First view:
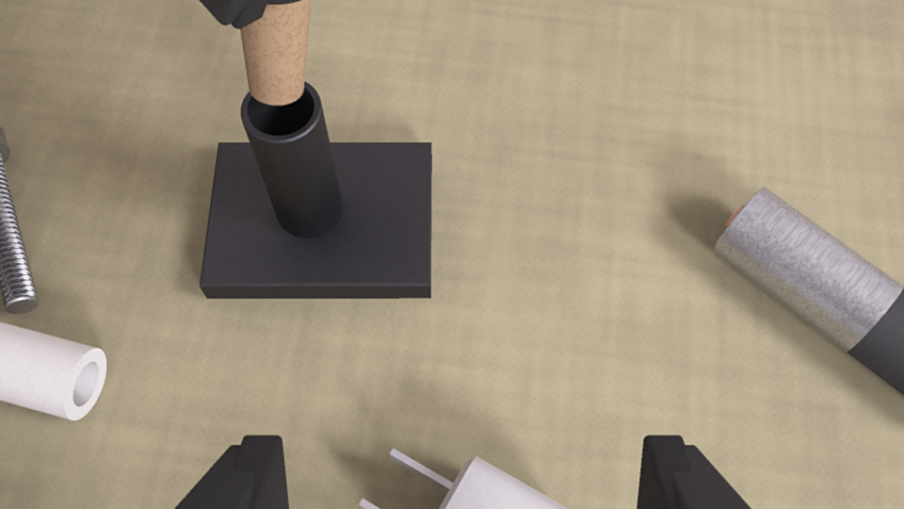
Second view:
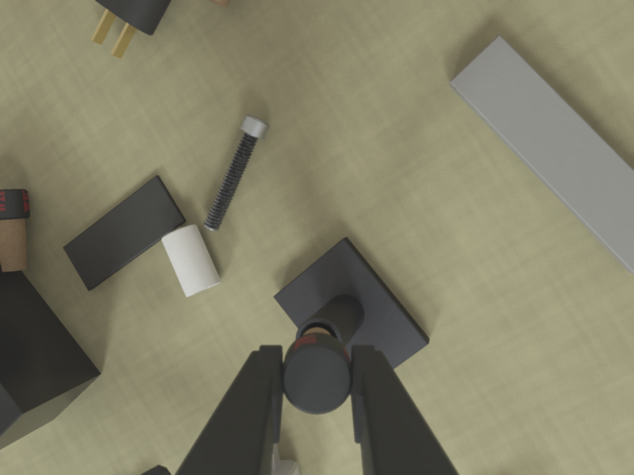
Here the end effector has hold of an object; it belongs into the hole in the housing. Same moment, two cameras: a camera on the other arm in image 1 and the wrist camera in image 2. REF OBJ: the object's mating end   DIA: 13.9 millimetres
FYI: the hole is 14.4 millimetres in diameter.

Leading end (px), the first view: [276, 87]
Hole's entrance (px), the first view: [280, 107]
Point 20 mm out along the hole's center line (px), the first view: [263, 47]
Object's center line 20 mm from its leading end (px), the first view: [273, 6]
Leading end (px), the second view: [317, 343]
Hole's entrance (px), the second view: [318, 342]
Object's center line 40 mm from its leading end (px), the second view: [317, 377]
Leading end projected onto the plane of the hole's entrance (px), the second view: [321, 339]
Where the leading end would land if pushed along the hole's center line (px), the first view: [280, 102]
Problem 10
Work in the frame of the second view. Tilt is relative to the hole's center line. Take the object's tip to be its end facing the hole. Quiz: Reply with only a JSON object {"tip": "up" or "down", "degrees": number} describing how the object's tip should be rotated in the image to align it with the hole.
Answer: {"tip": "up", "degrees": 4}
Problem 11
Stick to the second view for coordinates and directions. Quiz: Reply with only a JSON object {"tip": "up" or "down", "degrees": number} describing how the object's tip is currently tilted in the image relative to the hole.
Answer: {"tip": "down", "degrees": 4}
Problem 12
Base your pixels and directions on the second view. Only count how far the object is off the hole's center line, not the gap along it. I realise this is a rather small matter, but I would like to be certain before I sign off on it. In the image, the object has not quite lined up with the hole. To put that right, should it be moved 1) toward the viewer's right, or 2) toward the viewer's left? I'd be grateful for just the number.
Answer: 2
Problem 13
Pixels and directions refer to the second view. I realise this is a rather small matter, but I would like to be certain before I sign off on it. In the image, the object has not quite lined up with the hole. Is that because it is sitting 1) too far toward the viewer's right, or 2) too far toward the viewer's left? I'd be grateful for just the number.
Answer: 1
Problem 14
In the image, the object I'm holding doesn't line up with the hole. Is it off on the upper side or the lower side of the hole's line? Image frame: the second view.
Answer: upper
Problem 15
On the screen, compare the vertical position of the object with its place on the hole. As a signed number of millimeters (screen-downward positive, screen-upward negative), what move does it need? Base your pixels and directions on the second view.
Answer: +1.0 mm
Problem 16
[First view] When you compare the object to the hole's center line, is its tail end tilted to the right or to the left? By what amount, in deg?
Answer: Right, 11°
